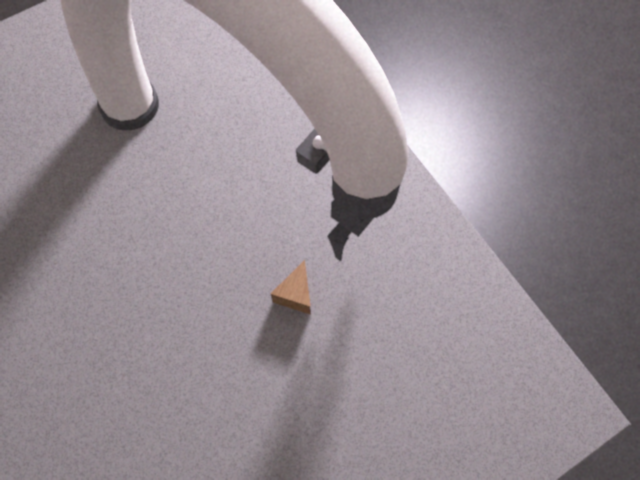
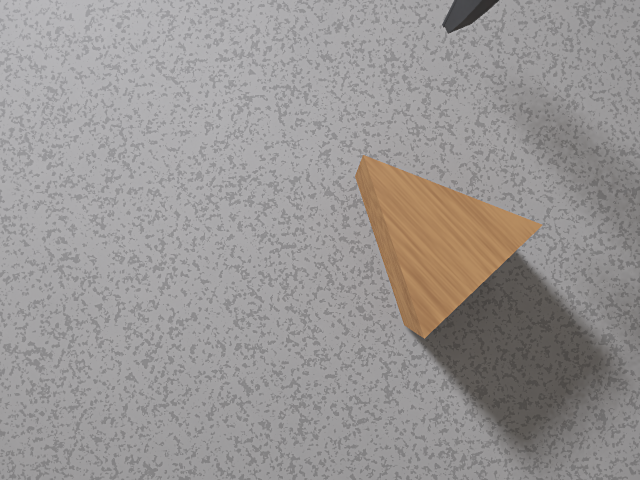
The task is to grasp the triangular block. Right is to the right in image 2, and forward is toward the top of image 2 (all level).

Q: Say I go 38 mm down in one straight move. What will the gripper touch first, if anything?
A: Nothing
